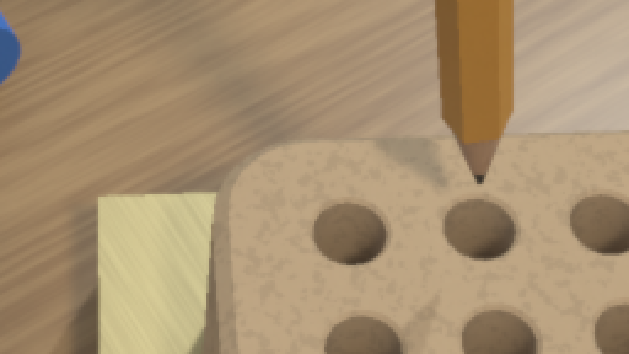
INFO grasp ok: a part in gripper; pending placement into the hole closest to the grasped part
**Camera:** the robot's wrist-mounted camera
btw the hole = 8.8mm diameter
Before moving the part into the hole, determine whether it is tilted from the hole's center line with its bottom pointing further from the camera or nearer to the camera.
further
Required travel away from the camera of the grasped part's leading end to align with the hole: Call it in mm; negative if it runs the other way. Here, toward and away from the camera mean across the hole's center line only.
+2.2
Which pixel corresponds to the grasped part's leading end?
(479, 181)
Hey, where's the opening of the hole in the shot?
(480, 226)
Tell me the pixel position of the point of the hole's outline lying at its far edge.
(487, 197)
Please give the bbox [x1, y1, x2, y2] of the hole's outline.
[443, 196, 516, 257]
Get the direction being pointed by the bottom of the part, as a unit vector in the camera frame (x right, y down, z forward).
[0.03, 0.58, 0.81]
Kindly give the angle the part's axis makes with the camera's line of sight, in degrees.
30°
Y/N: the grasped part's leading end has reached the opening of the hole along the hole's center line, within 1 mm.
no
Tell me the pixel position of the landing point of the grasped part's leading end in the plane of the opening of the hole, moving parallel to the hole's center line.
(465, 238)
